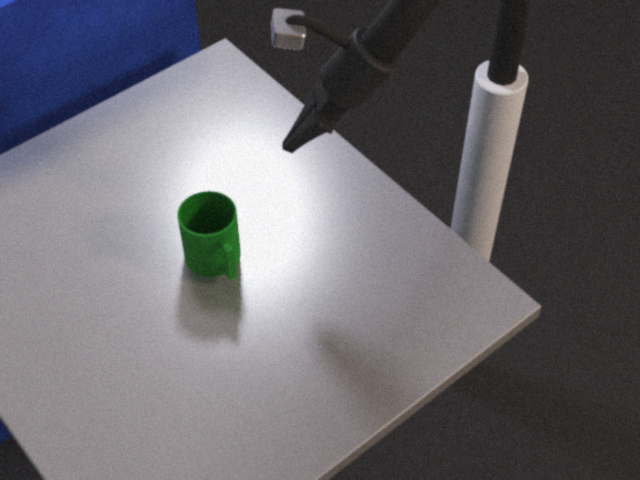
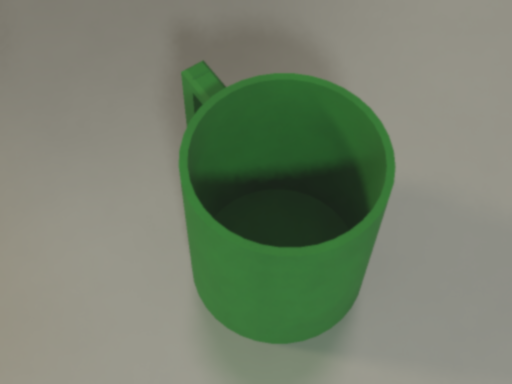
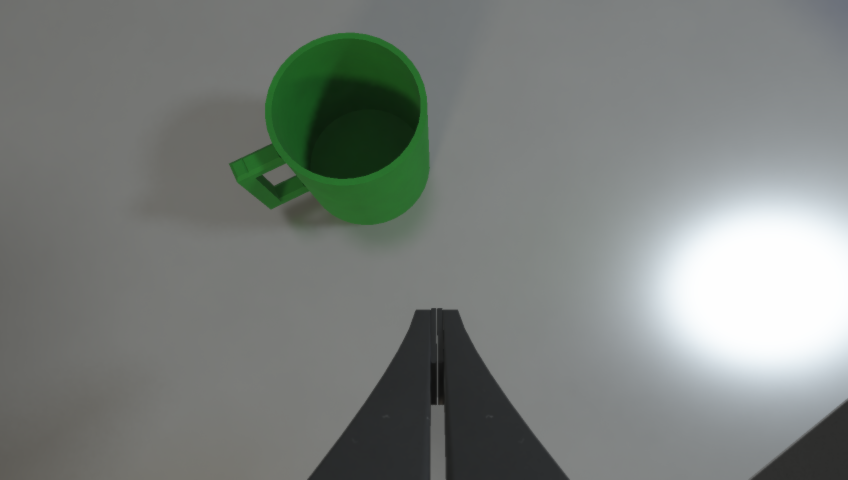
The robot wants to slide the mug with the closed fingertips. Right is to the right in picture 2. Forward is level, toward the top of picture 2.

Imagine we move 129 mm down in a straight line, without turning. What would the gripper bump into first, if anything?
Nothing
